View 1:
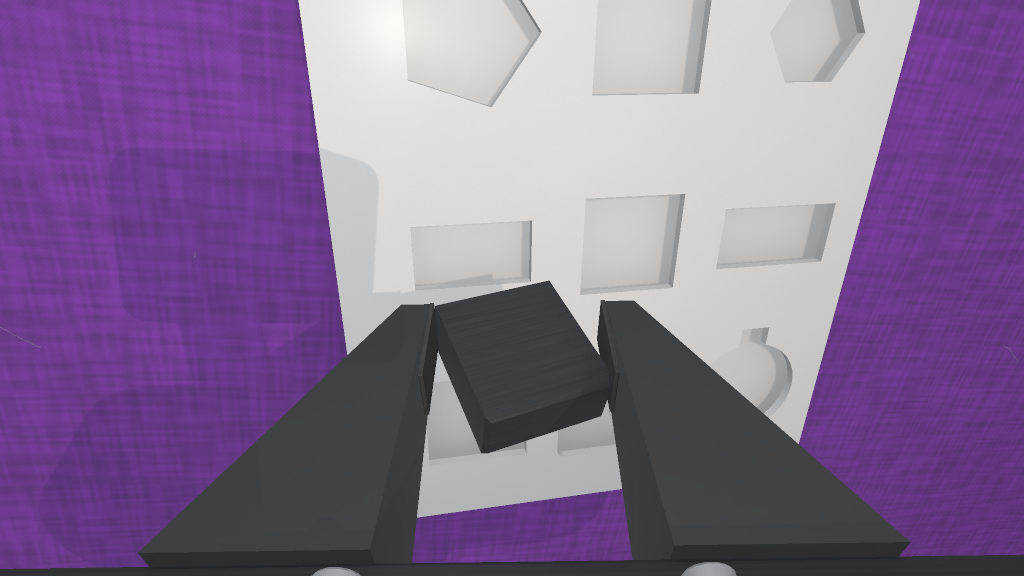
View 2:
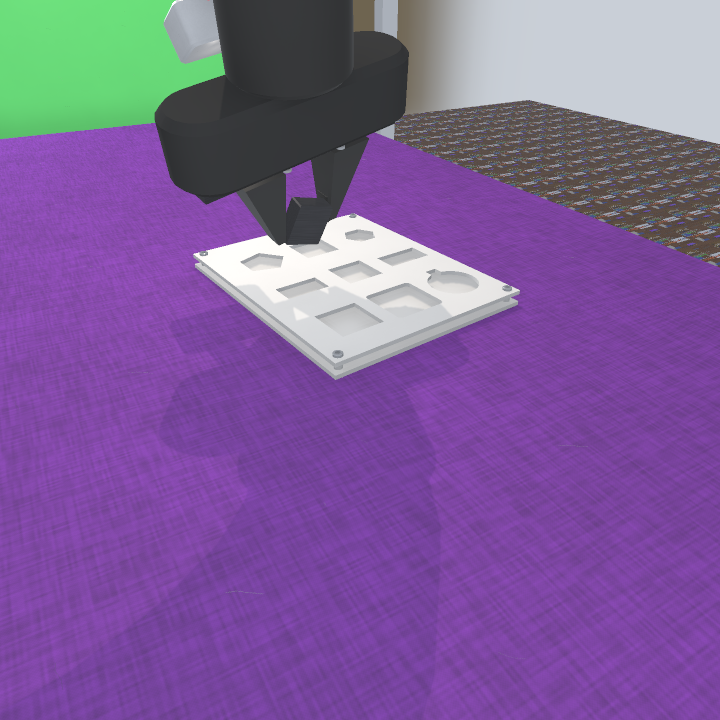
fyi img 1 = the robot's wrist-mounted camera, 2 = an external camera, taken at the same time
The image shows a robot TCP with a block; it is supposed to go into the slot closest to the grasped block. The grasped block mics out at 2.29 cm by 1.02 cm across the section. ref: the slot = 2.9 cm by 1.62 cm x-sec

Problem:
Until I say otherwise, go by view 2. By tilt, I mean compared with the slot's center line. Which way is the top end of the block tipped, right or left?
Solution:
It's tipped right.
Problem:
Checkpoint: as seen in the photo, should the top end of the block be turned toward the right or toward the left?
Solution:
left
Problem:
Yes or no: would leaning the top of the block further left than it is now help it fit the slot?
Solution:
yes
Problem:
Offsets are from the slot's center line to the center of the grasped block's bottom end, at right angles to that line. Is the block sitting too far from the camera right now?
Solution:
Yes
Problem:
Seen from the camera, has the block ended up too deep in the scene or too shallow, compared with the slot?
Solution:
Too deep
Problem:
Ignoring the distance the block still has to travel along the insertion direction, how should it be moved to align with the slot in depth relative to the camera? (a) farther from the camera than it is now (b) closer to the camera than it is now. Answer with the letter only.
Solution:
b
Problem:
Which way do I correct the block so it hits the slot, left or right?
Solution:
right
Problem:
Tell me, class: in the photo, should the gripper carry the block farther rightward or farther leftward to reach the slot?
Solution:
It should carry it farther rightward.
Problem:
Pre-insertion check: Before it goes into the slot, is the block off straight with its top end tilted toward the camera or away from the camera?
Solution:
Its top end is tilted 10° toward the camera.
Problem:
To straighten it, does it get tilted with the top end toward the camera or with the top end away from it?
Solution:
Top away
